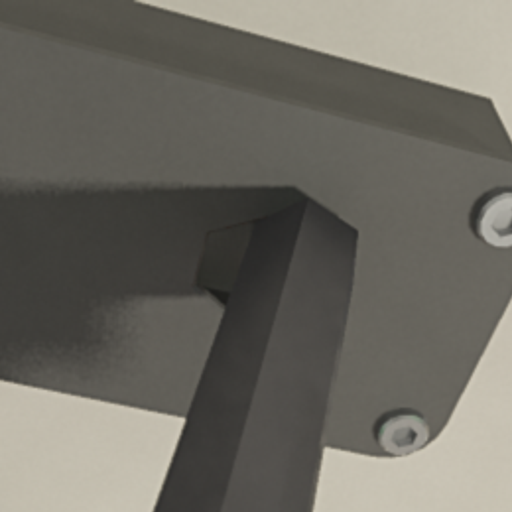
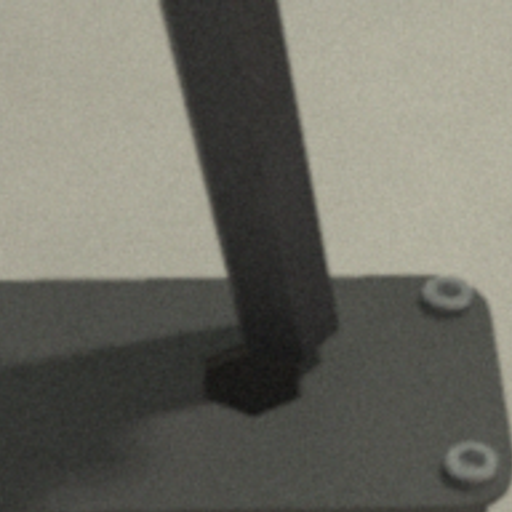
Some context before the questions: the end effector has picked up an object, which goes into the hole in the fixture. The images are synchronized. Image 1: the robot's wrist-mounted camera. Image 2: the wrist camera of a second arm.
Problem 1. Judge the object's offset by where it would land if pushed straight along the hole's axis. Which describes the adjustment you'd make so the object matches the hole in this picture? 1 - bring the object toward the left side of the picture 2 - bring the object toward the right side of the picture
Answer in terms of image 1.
1
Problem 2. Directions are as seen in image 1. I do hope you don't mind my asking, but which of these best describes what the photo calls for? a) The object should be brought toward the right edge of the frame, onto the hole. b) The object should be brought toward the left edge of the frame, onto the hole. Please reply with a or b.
b
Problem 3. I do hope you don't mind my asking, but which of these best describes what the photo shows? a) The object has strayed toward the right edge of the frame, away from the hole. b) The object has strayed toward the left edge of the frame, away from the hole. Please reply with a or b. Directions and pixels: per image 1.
a
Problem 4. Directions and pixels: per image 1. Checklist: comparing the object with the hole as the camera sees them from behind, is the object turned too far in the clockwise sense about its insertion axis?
No
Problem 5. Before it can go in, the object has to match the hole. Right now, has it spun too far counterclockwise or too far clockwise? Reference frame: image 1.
counterclockwise
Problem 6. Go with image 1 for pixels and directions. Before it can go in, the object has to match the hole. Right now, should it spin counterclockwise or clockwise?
clockwise
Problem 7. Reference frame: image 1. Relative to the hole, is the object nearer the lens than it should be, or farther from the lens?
Nearer
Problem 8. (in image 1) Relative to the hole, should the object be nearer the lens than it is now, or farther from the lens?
Farther
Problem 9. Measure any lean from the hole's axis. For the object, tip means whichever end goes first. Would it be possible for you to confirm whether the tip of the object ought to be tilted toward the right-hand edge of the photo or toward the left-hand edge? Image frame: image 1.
It ought to be tilted toward the left-hand edge.
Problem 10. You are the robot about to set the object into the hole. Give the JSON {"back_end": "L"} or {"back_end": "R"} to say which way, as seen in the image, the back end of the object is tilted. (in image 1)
{"back_end": "L"}
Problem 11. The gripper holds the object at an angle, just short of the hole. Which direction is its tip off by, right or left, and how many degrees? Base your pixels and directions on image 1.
Right, 10 degrees
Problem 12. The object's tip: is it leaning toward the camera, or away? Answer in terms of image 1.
away
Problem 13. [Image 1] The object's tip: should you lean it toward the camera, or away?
toward
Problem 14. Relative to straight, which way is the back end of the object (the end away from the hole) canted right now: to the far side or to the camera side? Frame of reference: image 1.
Camera side
